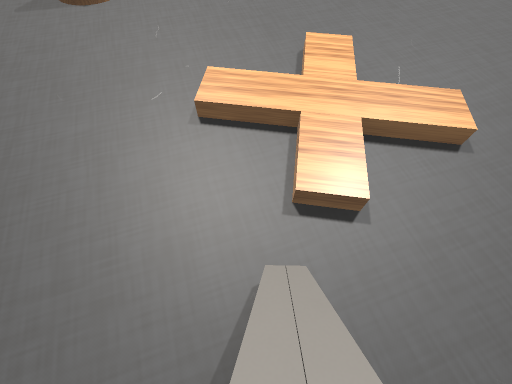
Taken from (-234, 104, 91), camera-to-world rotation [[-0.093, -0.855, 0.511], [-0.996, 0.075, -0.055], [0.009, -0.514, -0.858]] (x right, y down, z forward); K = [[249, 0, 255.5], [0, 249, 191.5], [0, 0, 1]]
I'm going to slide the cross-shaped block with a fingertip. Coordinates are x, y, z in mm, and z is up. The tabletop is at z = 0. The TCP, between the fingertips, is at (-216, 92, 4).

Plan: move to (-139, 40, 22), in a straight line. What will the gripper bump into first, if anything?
The cross-shaped block
